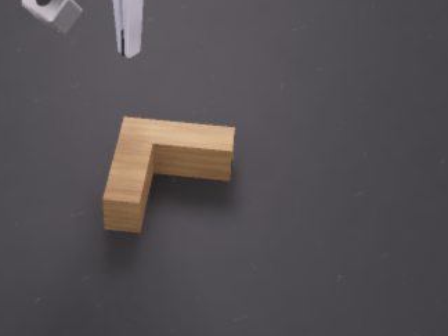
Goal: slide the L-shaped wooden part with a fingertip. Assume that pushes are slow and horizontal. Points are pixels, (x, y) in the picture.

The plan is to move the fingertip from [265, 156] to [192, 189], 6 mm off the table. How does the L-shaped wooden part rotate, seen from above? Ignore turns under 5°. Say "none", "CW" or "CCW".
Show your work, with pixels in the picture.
In the picture, it goes mostly left.
The center of mass is at [157, 163]. Projected to the push's height, it's at [157, 173].
The push's line passes below the center of mass.
Pushing left, below the center of mass, turns it clockwise.
Answer: CW
